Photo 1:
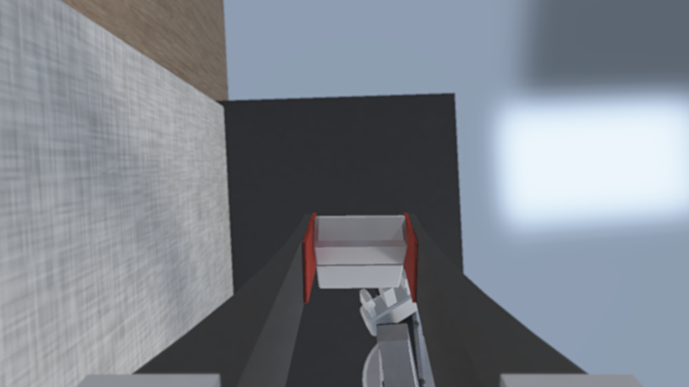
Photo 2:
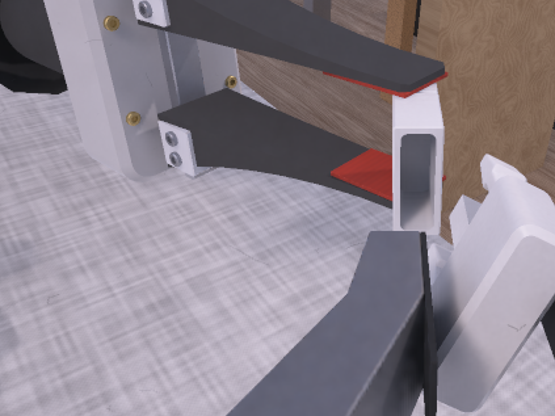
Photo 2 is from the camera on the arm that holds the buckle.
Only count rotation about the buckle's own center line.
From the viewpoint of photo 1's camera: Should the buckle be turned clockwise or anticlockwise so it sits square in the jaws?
clockwise
